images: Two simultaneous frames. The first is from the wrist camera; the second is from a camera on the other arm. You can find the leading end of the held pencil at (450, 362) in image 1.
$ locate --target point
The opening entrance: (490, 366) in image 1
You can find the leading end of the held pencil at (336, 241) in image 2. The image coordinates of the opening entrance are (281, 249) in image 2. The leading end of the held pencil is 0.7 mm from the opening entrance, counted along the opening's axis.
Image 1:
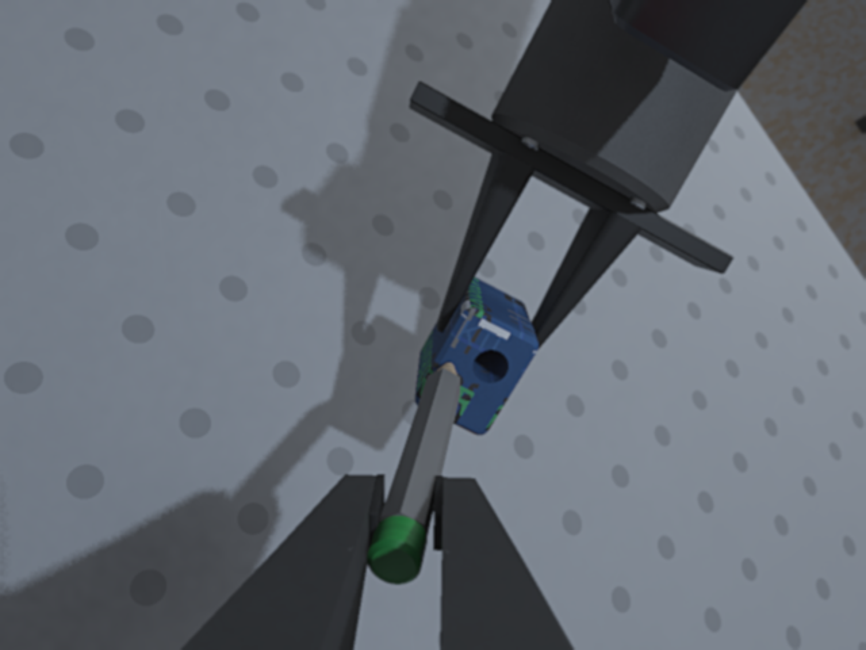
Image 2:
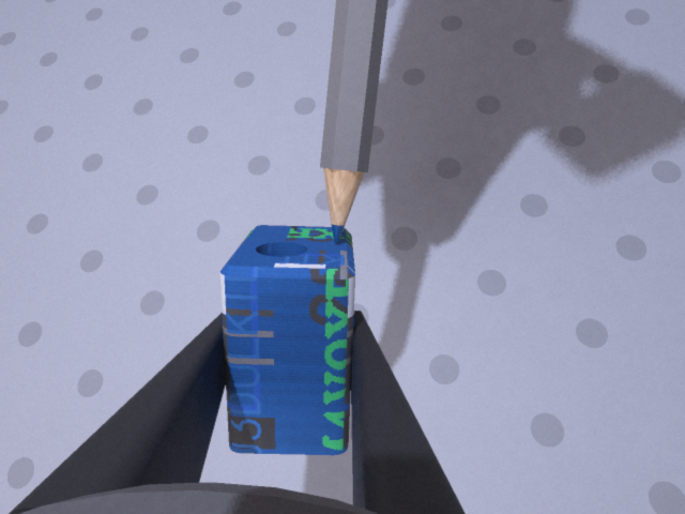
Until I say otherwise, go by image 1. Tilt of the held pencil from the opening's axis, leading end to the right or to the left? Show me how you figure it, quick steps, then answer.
Leading end at (450, 362)
50 mm back along its center line: (423, 456)
If it were straight, that would be at (450, 447)
The difference has a component of 27.4 px to the left
At about 4.66 px/mm, that's 27.4 / 4.66 = 5.9 mm
Its rear end leans asin(5.9 / 50) = 7° that way, so its leading end points to the right
=> Right
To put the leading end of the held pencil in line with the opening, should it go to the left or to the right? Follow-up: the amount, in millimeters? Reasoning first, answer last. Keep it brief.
Leading end at (450, 362), opening at (490, 366)
Gap along the axis ≈ 0.7 mm
Pushed straight in, it lands at (450, 361)
Its miss has a component of 39.8 px to the left
Scale that way ≈ 3.57 px/mm
Offset = 39.8 / 3.57 = 11.1 mm
=> 11.1 mm right
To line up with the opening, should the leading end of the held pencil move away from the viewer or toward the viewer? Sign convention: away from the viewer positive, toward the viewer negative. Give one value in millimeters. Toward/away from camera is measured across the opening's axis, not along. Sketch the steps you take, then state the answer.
Image 1: leading end at (450, 362), opening at (490, 366)
Image 2: leading end at (336, 241), opening at (281, 249)
Let g be the gap along the axis, d the offset away from image 1's camera, and s the offset to the right in image 1
s ≈ -11.2 mm
In image 1 it looks -2.8 mm out along the axis: 0.37 g + 0.93 d + 0.07 s = -2.8
In image 2 it looks 1.4 mm out along the axis: 0.96 g + 0.25 d - 0.12 s = 1.4
Solving: g = 0.7 mm, d = -2.4 mm
=> 2.4
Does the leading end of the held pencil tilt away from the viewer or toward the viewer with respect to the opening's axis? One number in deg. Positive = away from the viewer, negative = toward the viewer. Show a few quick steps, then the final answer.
Leading end at (450, 362)
50 mm back along its center line: (423, 456)
If it were straight, that would be at (450, 447)
The difference has a component of 7.9 px away from the viewer
At about 4.17 px/mm, that's 7.9 / 4.17 = 1.9 mm
Its rear end leans asin(1.9 / 50) = 2° that way, so its leading end points toward the viewer
=> -2
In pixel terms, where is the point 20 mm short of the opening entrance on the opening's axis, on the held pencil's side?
(494, 395)
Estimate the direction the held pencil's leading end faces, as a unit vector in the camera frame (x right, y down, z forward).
[0.13, -0.37, 0.92]
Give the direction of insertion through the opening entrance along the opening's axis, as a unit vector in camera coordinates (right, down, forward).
[0.02, -0.32, 0.95]
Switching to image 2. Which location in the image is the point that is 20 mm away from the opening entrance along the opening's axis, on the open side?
(280, 144)
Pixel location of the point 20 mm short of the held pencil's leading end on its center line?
(346, 141)
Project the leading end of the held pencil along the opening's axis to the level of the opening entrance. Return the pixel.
(336, 245)
